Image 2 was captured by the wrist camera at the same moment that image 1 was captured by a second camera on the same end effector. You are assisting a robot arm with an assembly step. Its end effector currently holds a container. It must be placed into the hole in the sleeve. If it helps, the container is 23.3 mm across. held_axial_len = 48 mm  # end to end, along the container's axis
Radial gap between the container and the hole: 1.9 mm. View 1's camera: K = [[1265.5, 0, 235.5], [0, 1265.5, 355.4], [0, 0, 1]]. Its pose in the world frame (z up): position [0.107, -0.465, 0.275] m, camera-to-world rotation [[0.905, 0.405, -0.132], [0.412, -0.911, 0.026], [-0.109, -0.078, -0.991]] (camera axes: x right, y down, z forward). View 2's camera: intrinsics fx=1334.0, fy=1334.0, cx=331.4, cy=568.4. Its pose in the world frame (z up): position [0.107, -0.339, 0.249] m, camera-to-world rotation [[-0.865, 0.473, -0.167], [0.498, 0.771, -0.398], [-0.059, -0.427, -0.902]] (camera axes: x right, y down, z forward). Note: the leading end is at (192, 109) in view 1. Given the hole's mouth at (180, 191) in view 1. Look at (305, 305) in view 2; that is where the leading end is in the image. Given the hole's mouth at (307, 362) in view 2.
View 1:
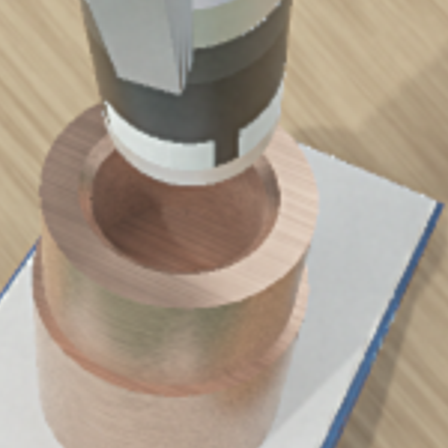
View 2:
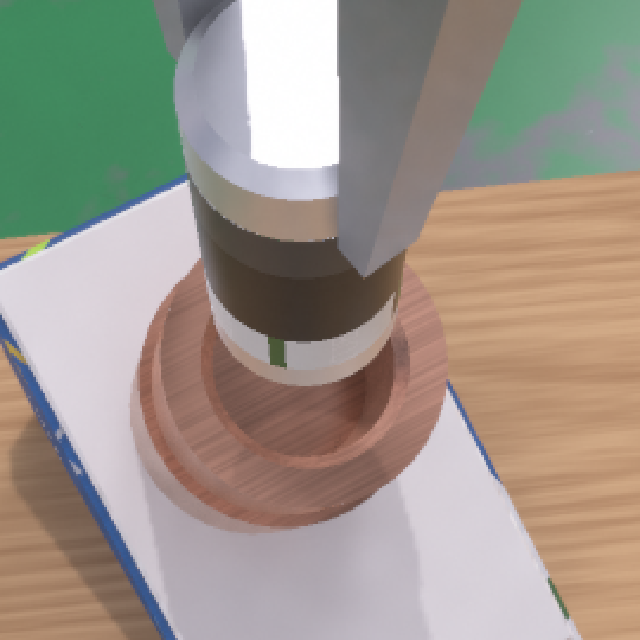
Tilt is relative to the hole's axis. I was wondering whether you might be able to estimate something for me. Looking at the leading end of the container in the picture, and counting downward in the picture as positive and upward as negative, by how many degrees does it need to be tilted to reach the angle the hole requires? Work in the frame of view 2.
-14°
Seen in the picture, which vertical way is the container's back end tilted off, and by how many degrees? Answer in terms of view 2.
Up, 14°
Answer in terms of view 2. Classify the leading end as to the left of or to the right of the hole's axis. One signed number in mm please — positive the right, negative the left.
-5
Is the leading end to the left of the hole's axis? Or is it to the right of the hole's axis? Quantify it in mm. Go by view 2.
Left, 5 mm
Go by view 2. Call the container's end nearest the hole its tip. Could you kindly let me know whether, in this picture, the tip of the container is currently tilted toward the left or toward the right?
The tip is tilted toward the right.
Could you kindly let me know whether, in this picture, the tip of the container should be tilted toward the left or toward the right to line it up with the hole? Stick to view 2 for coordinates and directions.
The tip should be tilted toward the left.
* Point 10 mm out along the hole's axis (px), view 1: (184, 148)
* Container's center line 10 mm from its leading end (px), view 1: (190, 74)
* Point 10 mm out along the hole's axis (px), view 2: (319, 351)
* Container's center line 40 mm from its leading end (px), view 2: (301, 125)
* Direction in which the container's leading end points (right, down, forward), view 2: [-0.01, 0.24, 0.97]
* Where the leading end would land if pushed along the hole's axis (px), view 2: (276, 339)
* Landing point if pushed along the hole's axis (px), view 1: (180, 220)
